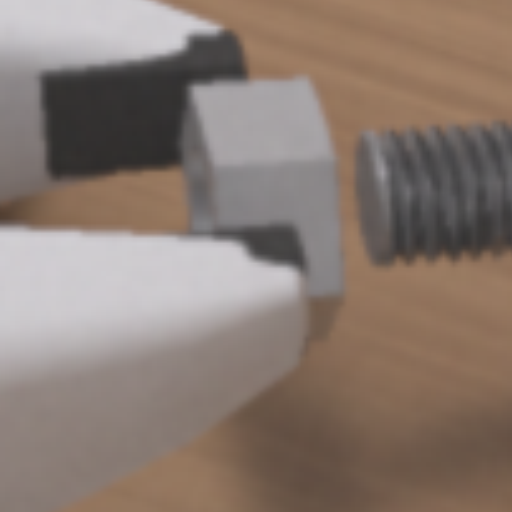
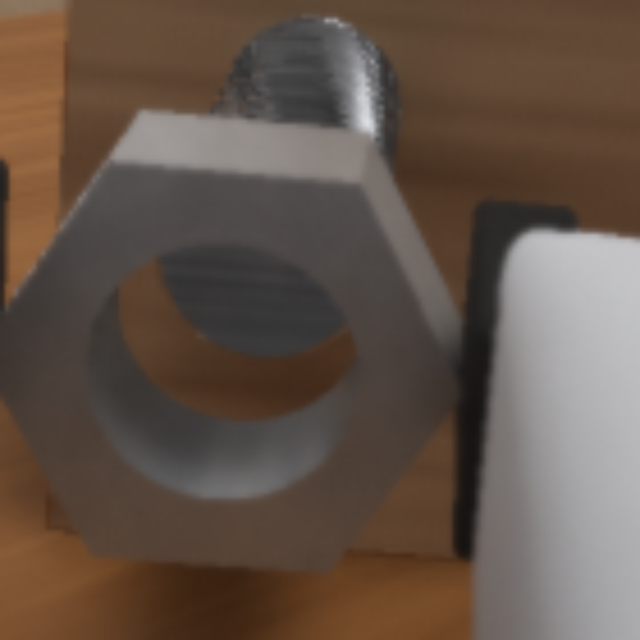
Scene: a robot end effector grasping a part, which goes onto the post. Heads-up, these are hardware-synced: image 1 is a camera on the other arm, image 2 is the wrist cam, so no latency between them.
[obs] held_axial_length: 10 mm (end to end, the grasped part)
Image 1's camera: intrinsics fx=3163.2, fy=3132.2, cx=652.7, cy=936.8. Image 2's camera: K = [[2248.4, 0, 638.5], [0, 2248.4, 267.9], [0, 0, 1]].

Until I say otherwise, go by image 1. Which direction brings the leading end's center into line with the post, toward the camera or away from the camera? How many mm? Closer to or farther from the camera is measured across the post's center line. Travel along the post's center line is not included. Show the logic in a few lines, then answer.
Image 1: leading end at (321, 210), post at (367, 199)
Image 2: leading end at (244, 305), post at (267, 257)
Let g be the gap along the axis, d the offset away from image 1's camera, and s the offset downward in image 1
s ≈ 0.7 mm
In image 1 it looks 4.0 mm out along the axis: 0.98 g + 0.18 d = 4.0
In image 2 it looks 2.6 mm out along the axis: 0.3 g + 0.73 d + 0.62 s = 2.6
Solving: g = 3.8 mm, d = 1.4 mm
So: Toward, 1.4 mm
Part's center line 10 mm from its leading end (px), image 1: (204, 219)
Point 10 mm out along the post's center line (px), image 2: (248, 318)
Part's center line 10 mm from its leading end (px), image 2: (223, 372)
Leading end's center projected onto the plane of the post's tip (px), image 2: (251, 282)
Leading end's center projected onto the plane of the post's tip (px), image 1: (365, 207)
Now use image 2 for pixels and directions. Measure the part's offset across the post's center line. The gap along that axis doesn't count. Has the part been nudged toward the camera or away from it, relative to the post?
Away from it
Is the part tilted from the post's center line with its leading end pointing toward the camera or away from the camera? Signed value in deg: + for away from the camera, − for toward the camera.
0
